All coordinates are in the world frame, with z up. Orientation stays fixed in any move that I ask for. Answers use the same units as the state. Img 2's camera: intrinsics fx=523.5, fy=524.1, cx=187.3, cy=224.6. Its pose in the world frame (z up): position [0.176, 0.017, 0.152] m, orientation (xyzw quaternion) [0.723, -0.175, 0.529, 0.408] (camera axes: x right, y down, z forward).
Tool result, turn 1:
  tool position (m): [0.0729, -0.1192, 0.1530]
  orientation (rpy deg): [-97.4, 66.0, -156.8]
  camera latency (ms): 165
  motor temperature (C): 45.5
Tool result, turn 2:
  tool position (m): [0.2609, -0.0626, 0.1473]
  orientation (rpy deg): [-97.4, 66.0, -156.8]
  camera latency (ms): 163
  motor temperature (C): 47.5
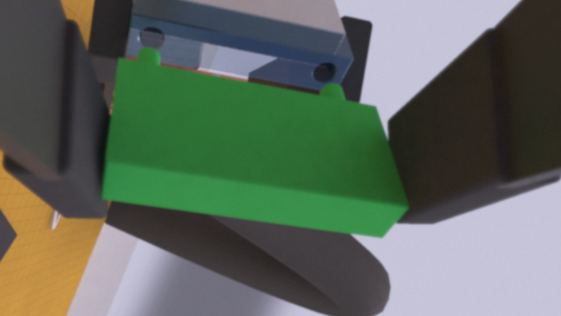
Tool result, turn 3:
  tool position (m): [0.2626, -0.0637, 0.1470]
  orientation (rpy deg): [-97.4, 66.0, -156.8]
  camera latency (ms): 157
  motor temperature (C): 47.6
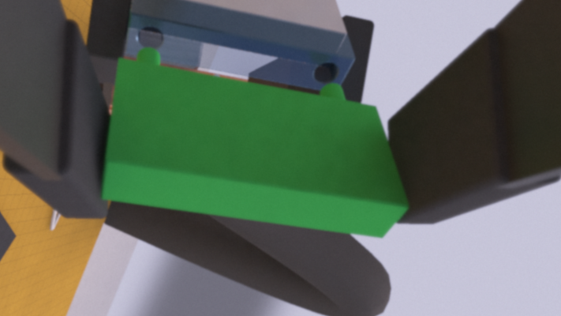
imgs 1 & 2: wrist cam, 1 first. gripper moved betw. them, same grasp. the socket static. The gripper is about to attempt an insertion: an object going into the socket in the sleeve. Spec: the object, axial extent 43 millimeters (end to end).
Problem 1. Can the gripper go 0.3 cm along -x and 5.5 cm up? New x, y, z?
[0.2596, -0.0637, 0.2020]
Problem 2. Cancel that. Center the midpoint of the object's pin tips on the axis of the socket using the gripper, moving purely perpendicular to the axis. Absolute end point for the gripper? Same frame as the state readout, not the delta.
[0.2626, -0.0638, 0.1471]
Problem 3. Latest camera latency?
157 ms
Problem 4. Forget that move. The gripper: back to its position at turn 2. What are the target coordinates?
[0.2609, -0.0626, 0.1473]
